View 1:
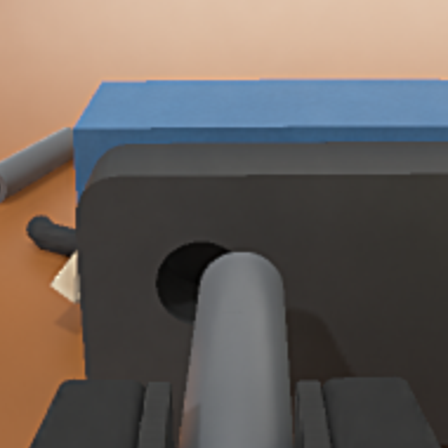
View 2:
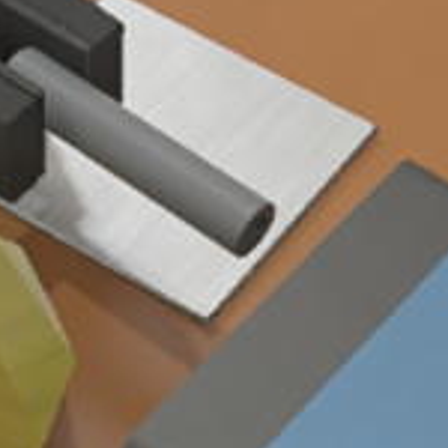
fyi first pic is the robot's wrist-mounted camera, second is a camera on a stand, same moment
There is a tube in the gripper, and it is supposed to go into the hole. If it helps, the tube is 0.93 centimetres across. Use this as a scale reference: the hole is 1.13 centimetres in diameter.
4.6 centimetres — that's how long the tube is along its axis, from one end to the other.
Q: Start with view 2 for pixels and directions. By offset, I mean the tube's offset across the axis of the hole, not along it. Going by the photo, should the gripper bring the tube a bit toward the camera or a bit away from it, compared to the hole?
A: A bit away from the camera, 6.2 mm.
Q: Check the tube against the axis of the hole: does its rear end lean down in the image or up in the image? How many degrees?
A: 1.4 degrees up
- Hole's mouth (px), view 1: (201, 284)
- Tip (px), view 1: (241, 291)
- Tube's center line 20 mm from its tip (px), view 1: (238, 374)
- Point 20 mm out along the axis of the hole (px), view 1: (196, 358)
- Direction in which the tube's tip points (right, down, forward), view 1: [0.03, -0.29, 0.96]
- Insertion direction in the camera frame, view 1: [0.01, -0.30, 0.95]
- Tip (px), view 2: (255, 231)
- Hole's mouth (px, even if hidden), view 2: (343, 272)
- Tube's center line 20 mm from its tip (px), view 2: (147, 159)
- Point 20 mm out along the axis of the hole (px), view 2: (230, 202)
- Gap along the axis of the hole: 12.1 mm
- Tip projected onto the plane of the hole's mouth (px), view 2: (325, 274)
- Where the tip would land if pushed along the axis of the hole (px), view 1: (240, 251)
